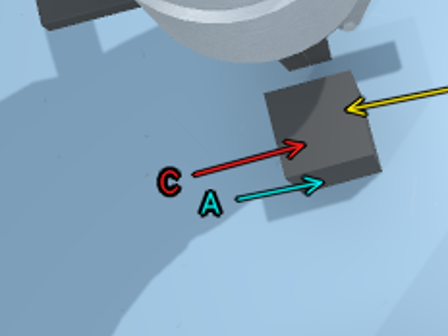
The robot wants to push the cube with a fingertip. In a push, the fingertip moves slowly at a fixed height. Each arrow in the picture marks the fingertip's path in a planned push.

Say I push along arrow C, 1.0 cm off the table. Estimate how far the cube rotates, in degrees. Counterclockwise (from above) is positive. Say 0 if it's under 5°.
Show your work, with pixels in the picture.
The push goes from (194, 174) to (302, 145).
In the picture, it goes mostly right.
The center of mass is at (325, 134). Projected to the push's height, it's at (328, 138).
The push's line passes through the center of mass.
Pushing right, through the center of mass, slides it with almost no turn.
Answer: 0
